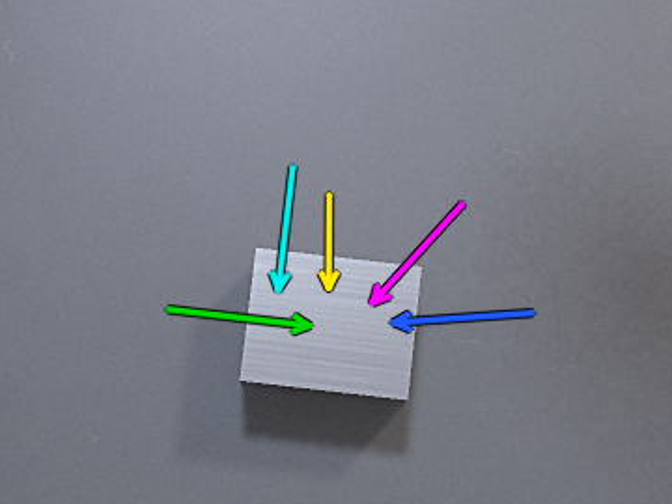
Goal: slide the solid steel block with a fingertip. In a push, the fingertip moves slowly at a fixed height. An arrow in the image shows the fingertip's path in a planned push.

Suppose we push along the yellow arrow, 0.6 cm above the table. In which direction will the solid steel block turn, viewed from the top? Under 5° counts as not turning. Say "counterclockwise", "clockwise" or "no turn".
no turn
